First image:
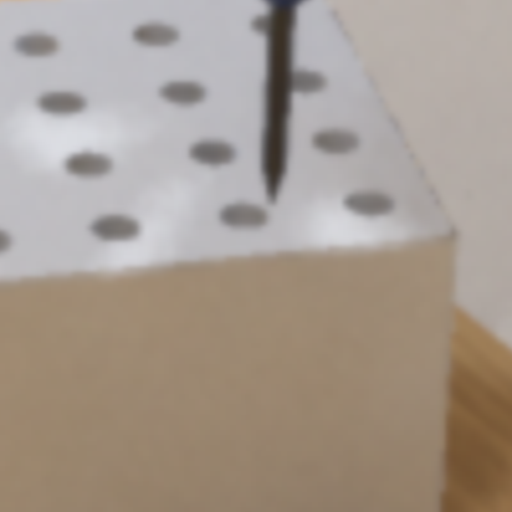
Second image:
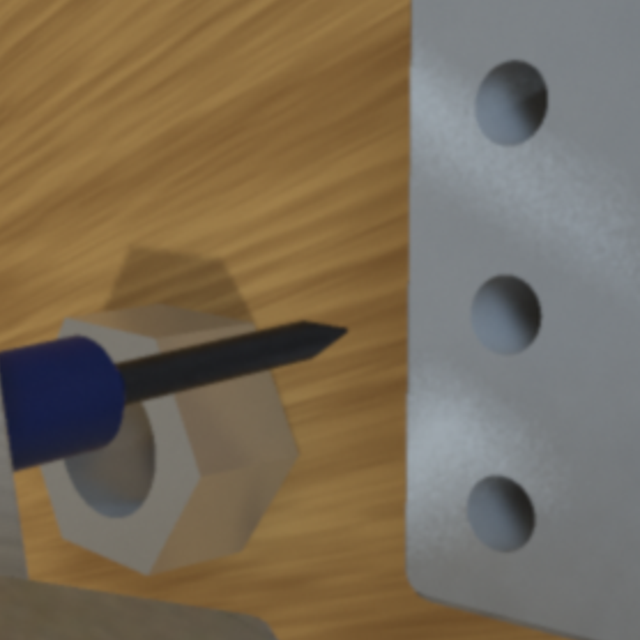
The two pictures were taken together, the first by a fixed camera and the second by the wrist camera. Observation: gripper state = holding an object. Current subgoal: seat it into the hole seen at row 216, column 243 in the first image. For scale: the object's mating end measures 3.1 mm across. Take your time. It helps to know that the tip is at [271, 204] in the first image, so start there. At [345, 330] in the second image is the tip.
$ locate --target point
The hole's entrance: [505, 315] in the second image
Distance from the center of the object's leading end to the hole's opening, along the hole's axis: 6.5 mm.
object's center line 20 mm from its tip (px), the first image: [281, 38]
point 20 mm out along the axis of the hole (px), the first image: [248, 59]
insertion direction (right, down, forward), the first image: [-0.05, 0.77, 0.64]
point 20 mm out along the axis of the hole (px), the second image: [305, 350]
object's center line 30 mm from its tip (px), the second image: [41, 403]
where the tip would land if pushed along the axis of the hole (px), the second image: [405, 320]
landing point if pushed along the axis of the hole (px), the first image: [270, 254]
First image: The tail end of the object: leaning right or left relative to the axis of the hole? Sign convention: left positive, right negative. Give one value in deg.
-1
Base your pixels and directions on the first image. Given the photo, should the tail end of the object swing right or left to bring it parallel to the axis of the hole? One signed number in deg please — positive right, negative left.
-1
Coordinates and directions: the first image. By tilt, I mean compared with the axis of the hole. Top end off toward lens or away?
away
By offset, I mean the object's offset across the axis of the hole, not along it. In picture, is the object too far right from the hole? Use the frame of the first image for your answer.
Yes
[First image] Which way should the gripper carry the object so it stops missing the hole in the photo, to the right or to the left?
It should carry it to the left.
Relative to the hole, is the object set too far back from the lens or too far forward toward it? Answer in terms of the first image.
Too far forward toward the lens, 8.5 mm.
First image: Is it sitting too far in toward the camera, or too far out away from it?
Too far in toward the camera
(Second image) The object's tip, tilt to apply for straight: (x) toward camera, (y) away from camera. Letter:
x
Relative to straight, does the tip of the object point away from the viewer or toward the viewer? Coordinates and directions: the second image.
away
